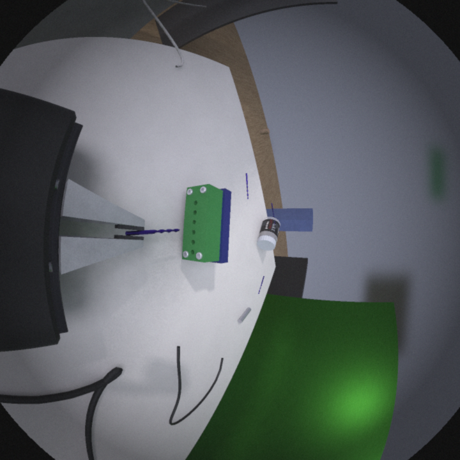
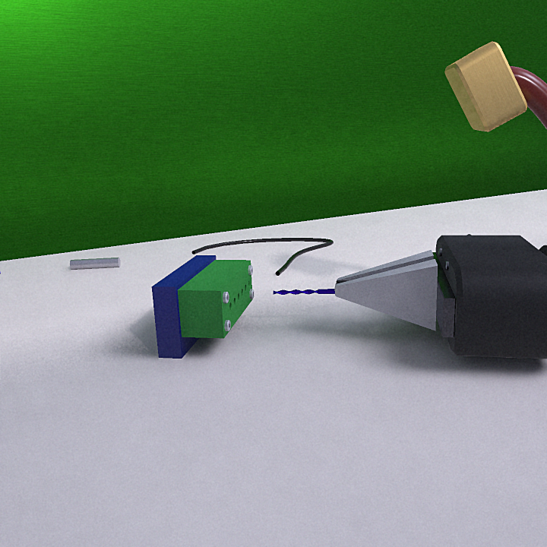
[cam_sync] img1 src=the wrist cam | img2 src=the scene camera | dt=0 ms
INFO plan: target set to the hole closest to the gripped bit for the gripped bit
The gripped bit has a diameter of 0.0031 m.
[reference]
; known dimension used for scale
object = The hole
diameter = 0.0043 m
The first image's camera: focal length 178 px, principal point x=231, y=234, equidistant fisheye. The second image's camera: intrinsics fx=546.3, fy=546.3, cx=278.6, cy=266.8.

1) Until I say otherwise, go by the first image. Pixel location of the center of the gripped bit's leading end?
x=178, y=230

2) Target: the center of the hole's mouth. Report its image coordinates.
x=193, y=232

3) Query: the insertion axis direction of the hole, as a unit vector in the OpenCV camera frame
[0.47, 0.06, 0.88]

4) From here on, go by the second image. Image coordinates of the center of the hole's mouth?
x=242, y=292

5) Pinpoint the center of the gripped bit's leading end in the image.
x=273, y=292

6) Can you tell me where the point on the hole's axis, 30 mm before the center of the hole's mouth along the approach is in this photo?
x=289, y=292

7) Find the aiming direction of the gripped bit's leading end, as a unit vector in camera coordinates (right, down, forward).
[-1.00, 0.02, 0.07]

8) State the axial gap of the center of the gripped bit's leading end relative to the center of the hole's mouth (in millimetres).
19.7

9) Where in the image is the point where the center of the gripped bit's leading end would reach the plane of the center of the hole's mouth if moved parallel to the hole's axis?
x=242, y=292

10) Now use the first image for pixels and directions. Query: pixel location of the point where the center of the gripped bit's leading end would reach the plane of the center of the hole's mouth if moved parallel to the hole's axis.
x=193, y=231

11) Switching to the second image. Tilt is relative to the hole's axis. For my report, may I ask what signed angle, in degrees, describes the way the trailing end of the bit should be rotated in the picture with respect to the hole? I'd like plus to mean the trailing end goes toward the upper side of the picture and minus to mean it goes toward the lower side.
-2°

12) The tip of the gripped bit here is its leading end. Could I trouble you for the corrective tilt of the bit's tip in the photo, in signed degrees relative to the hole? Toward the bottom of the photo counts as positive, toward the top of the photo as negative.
-2°

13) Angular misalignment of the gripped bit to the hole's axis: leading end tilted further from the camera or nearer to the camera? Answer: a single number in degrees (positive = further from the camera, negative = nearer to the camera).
-6

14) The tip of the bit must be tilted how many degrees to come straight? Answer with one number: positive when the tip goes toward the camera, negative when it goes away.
-6°

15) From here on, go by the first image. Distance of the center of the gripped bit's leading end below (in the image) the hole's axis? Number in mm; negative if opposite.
-0.4

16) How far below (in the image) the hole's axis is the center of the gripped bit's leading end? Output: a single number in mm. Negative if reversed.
-0.4
